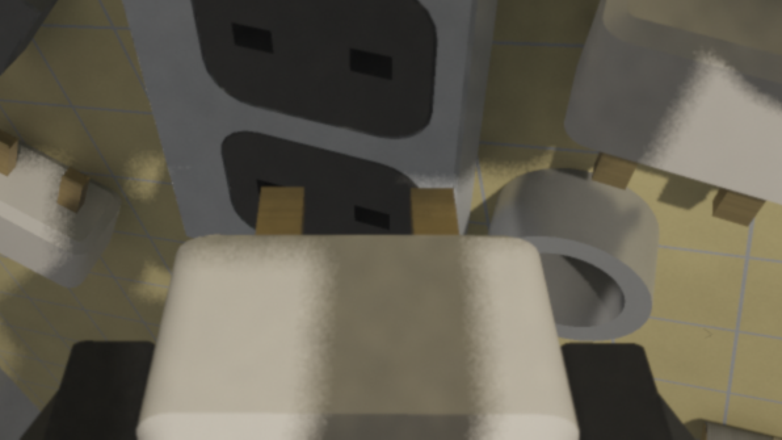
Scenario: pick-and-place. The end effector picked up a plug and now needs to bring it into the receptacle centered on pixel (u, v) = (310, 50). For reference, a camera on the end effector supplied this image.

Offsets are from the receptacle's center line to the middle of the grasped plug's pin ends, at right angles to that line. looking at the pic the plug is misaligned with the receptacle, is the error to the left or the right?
to the right

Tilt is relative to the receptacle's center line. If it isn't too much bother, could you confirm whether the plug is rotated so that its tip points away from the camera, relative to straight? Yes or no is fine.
Yes

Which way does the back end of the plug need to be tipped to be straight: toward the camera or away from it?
The back end needs to be tipped away from the camera.

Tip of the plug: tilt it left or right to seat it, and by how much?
Right by 16°

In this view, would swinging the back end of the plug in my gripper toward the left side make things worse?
No
